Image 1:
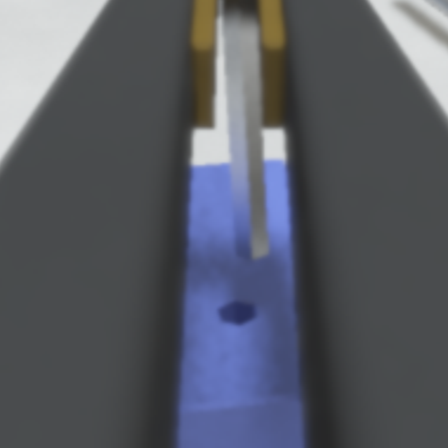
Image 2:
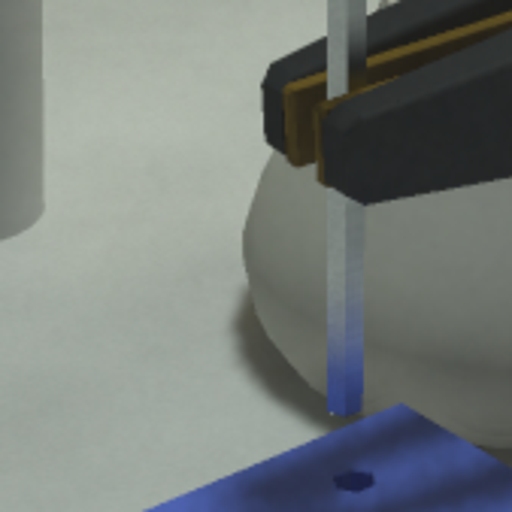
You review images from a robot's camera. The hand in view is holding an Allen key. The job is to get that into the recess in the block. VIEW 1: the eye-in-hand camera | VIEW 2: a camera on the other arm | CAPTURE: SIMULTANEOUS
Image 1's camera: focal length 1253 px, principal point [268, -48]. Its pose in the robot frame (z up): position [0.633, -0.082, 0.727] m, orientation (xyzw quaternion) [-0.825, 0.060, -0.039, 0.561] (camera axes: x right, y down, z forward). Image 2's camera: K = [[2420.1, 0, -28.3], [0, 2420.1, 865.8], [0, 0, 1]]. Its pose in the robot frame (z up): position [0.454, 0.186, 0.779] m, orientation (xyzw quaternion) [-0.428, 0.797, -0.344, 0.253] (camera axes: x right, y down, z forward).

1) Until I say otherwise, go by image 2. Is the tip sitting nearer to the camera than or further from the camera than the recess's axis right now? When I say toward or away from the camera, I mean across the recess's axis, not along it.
further
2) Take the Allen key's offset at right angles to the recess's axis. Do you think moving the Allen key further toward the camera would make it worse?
No
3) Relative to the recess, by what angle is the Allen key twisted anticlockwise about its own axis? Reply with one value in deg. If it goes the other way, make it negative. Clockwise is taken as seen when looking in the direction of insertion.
-6.7
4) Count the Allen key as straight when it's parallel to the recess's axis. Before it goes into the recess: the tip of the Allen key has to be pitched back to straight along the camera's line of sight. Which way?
Toward the lens
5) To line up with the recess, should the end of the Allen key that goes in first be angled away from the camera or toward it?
toward
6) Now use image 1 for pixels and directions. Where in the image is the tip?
[252, 250]
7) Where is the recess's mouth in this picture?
[237, 311]
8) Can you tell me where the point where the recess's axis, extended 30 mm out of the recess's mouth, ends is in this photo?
[233, 86]
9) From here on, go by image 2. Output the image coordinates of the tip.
[344, 407]
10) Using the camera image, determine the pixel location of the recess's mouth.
[354, 480]
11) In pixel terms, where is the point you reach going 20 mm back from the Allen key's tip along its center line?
[345, 244]
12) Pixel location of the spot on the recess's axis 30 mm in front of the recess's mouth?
[352, 234]
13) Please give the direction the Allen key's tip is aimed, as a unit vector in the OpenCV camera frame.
[0.10, 0.74, 0.66]
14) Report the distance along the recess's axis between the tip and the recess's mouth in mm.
8.5 mm
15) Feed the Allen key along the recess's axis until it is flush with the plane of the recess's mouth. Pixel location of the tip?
[345, 473]
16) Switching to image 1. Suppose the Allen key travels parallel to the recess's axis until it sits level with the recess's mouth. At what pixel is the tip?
[252, 310]
